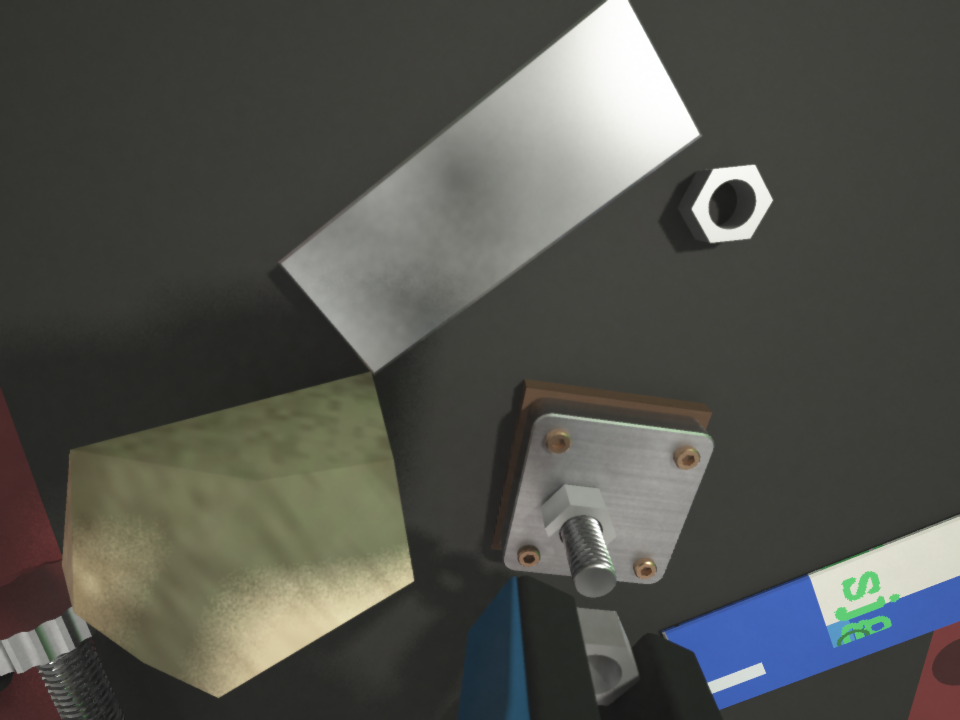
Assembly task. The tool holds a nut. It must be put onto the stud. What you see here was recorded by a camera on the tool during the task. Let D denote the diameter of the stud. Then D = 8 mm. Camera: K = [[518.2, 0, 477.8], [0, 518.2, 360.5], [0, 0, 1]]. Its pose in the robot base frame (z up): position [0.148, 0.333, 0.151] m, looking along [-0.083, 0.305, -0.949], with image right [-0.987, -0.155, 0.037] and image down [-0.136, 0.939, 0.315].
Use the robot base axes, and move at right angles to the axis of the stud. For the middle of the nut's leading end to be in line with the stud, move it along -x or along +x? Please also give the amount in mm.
3 mm -x

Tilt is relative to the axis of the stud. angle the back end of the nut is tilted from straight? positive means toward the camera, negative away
+2°

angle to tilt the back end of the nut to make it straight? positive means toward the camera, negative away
-2°

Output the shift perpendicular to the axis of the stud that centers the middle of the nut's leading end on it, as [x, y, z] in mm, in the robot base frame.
[-3.0, -3.4, 0.3]

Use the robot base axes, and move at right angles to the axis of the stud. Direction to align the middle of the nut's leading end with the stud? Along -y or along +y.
-y

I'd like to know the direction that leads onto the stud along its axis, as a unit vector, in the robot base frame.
[0.00, -0.09, -1.00]

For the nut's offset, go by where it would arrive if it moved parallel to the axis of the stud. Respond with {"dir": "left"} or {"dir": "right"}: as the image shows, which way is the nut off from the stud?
{"dir": "left"}

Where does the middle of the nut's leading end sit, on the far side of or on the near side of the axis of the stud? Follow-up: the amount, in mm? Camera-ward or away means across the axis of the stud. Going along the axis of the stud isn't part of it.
2 mm to the far side

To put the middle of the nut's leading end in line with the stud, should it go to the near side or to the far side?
Near side
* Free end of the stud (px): (595,582)
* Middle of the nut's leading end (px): (584,636)
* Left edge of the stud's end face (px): (574,587)
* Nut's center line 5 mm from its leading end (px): (590,664)
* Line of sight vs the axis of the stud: 48°
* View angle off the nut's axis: 51°
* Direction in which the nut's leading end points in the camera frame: [0.00, -0.37, 0.93]
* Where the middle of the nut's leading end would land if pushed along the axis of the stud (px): (574,594)
